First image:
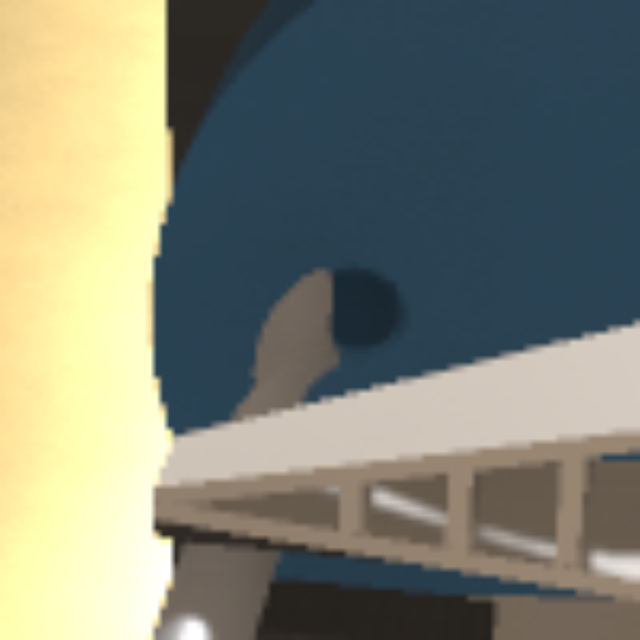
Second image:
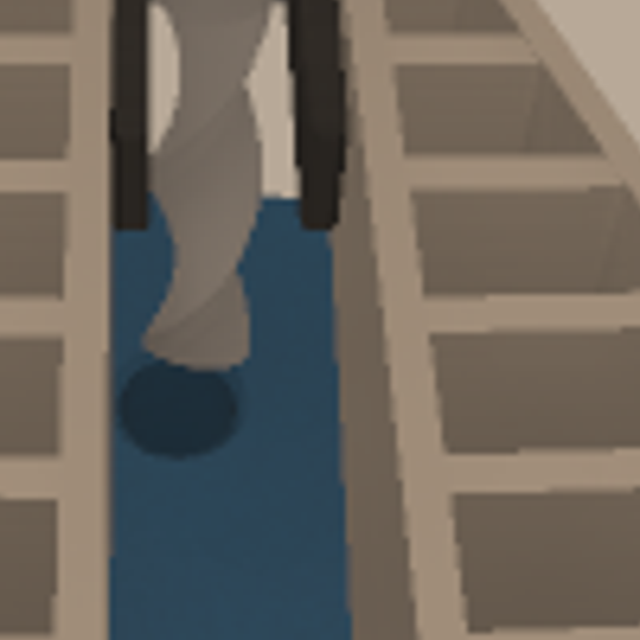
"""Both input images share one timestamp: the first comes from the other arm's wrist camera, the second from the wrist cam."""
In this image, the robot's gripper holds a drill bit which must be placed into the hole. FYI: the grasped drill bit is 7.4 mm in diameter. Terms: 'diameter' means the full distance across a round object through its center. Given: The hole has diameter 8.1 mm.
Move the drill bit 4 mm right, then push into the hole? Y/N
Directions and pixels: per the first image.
Yes. It's already straight, so go ahead.
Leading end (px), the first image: (314, 304)
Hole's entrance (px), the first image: (354, 313)
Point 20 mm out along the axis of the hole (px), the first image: (321, 419)
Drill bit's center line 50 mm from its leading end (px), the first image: (215, 598)
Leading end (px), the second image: (195, 347)
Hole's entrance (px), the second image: (177, 400)
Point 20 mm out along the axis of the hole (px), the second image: (183, 224)
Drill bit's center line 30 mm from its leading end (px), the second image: (208, 58)
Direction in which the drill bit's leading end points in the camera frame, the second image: [0.00, 0.71, 0.71]
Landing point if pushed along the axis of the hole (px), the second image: (195, 357)
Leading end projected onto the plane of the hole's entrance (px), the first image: (316, 298)
